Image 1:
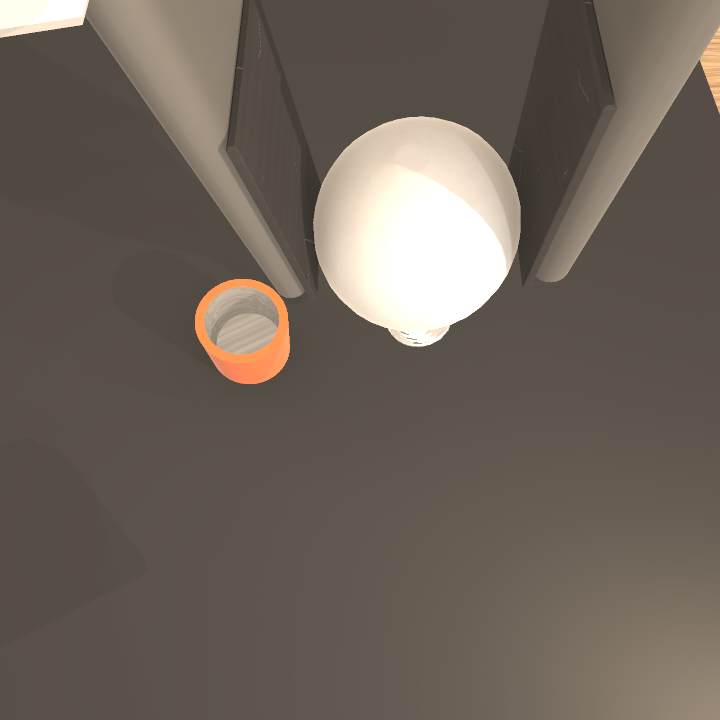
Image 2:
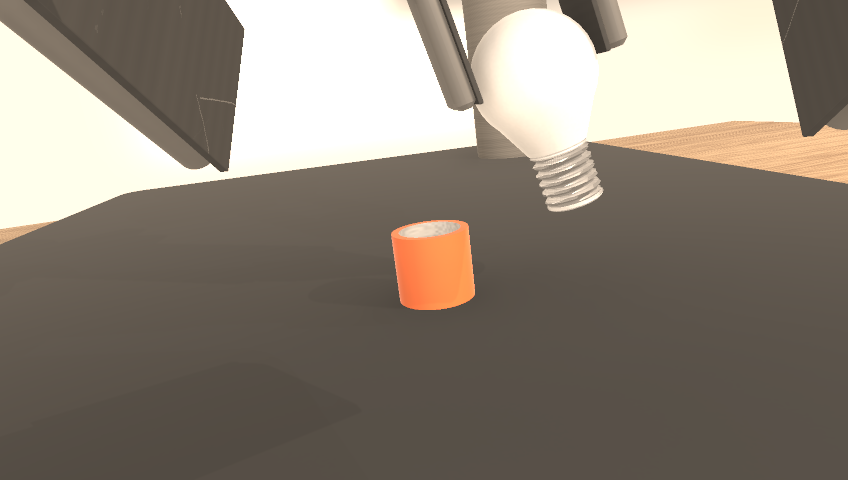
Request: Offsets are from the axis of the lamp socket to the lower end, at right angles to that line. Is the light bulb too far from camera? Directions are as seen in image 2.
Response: Yes
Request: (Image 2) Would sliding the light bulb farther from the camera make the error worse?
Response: Yes
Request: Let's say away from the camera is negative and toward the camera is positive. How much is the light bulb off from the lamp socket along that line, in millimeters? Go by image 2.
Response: -8 mm
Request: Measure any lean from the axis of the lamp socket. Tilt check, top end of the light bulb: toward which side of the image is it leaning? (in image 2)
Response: Left
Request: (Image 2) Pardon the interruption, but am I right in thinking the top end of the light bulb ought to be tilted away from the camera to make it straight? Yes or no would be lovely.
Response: Yes
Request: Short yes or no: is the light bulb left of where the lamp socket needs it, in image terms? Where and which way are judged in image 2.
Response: No
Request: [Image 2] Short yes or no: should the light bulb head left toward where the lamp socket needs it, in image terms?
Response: Yes
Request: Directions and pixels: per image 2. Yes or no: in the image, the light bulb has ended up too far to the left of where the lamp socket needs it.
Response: No
